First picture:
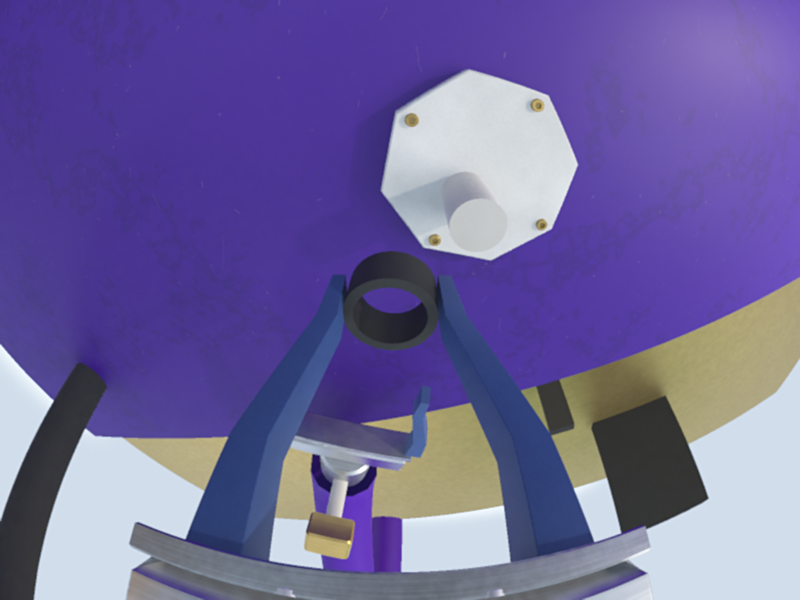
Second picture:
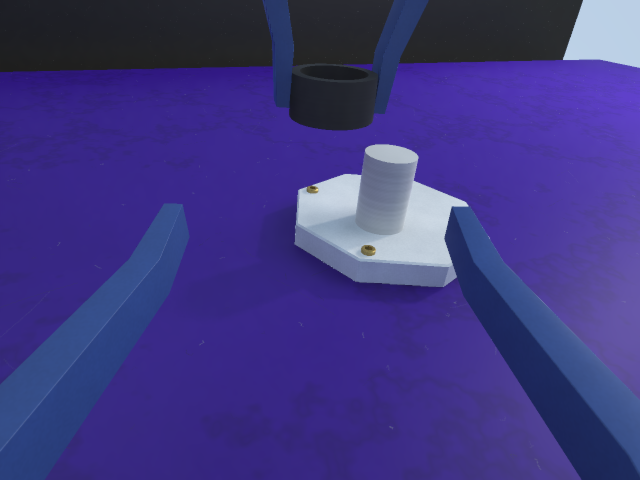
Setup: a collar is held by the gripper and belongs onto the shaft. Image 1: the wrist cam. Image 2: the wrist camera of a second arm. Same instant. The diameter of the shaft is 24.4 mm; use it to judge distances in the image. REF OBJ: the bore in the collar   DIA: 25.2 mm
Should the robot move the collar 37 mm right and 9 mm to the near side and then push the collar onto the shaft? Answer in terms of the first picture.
Yes. It's already straight, so go ahead.
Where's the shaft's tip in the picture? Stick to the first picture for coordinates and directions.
(478, 226)
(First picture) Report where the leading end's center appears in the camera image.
(393, 287)
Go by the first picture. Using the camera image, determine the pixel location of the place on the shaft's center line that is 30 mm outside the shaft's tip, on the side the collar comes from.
(496, 267)
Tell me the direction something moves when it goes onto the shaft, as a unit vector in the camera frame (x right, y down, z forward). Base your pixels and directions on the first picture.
[0.02, -0.63, 0.78]
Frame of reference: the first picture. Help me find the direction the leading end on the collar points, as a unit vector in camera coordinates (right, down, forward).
[0.06, -0.63, 0.77]
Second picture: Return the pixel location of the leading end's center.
(331, 117)
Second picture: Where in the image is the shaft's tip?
(391, 153)
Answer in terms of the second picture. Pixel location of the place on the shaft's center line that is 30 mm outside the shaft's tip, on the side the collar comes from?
(403, 85)
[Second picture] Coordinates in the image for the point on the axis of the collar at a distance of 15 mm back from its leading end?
(333, 77)
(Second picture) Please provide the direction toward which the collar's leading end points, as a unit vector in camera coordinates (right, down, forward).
[-0.06, 0.85, 0.52]
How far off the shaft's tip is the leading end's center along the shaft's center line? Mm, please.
20 mm
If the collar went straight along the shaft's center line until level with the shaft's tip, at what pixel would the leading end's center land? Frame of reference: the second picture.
(325, 166)
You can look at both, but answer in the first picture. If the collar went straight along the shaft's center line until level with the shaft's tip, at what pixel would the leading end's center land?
(394, 259)
